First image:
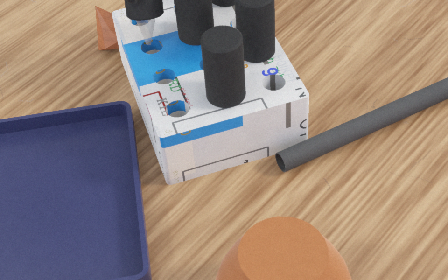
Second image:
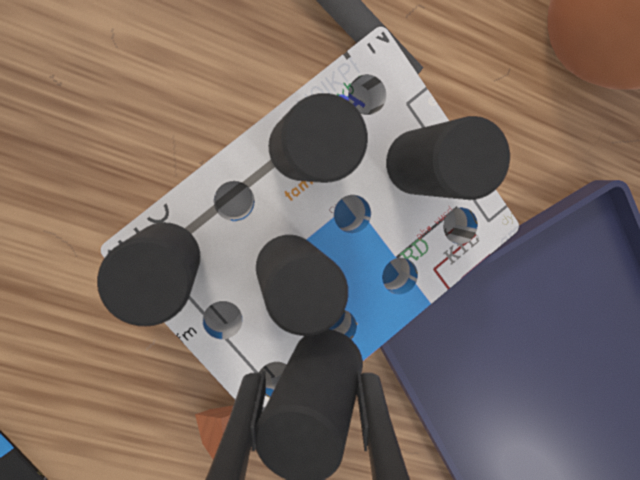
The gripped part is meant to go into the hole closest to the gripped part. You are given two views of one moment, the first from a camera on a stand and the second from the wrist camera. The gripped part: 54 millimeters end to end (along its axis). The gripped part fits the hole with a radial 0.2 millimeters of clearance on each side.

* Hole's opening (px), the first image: (151, 46)
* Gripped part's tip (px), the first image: (148, 44)
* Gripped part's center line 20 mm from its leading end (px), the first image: (144, 8)
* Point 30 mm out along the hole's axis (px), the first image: (144, 1)
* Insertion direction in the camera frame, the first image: [0.06, 0.67, 0.74]
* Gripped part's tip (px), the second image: (337, 333)
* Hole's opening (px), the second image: (338, 327)
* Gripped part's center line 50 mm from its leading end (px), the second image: (300, 436)
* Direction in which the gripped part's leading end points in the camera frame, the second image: [0.20, -0.28, 0.94]
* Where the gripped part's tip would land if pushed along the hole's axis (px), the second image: (337, 333)
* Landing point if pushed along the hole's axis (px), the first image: (148, 45)

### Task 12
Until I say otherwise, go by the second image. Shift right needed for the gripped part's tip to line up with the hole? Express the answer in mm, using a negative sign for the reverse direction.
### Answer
0.4

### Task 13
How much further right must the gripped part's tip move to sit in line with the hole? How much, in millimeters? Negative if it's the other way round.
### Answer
0.4

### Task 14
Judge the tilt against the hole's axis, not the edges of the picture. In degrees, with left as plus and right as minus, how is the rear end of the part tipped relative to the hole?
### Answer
+21.6°

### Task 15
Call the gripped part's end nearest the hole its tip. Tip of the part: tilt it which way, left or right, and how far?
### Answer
21.6° to the left

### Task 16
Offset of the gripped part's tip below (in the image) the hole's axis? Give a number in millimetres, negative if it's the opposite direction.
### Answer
1.9

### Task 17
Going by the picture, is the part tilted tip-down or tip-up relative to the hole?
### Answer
tip-up

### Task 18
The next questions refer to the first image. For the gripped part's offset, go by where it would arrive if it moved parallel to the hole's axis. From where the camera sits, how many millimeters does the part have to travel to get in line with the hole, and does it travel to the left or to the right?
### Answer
1.4 mm, to the right

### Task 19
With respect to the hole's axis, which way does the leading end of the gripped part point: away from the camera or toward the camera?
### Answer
Toward

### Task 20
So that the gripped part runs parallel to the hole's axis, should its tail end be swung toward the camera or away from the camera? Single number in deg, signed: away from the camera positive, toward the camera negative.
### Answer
-23.4
